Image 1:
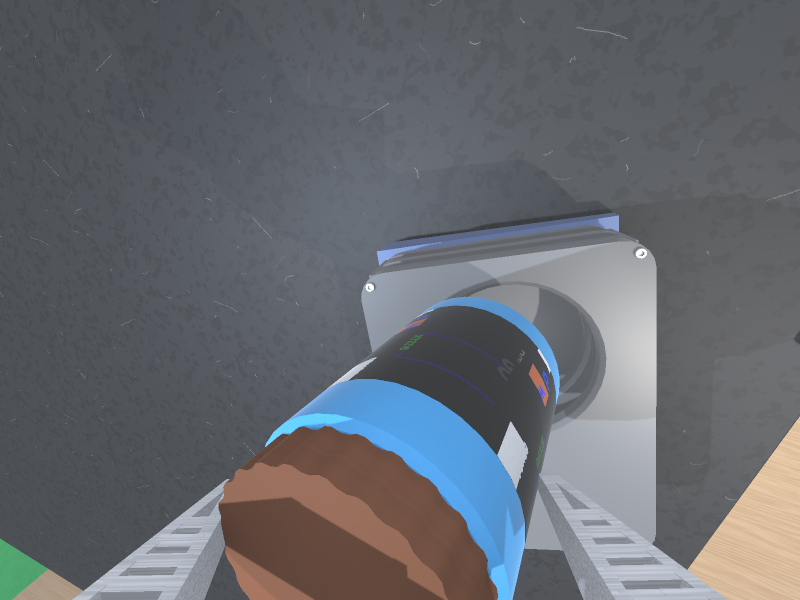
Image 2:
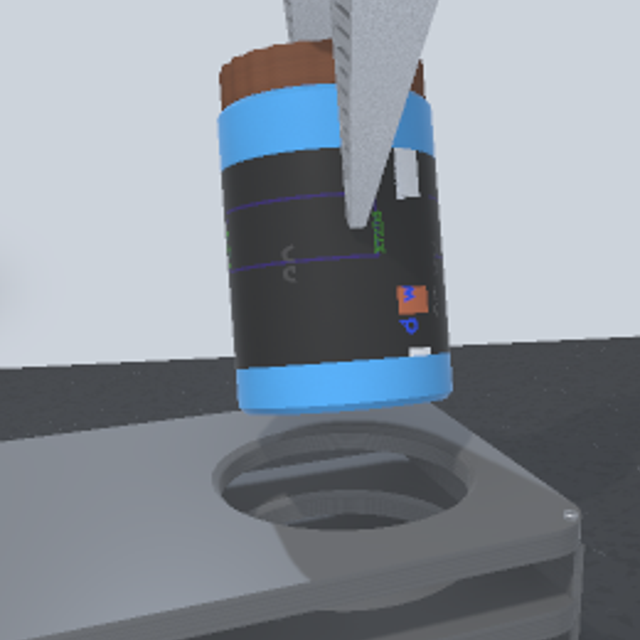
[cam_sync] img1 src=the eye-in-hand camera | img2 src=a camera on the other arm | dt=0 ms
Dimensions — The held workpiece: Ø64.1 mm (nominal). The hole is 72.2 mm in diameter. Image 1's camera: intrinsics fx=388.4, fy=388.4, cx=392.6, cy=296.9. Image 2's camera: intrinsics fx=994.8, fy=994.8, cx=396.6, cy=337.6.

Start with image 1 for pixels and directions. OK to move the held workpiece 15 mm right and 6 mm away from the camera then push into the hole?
No. Swing the held workpiece's rear end 16° right, pivoting on its leading end. Then make that move, and slide it straight in.
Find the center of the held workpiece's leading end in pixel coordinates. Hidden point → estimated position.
(476, 369)
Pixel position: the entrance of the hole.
(511, 364)
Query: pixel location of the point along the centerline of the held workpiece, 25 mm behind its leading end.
(455, 400)
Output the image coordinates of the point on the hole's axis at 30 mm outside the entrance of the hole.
(518, 401)
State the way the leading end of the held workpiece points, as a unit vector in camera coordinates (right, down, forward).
[0.47, -0.29, 0.84]
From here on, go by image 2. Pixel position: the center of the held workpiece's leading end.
(346, 404)
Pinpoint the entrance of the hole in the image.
(345, 471)
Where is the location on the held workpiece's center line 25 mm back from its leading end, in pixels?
(340, 321)
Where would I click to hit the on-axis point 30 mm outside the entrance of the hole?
(344, 371)
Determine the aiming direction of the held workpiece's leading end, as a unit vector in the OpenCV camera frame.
[0.08, 1.00, -0.01]
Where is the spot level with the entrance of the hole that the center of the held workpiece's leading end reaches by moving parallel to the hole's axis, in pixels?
(347, 450)
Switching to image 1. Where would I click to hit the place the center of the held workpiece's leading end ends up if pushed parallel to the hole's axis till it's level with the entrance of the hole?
(476, 354)
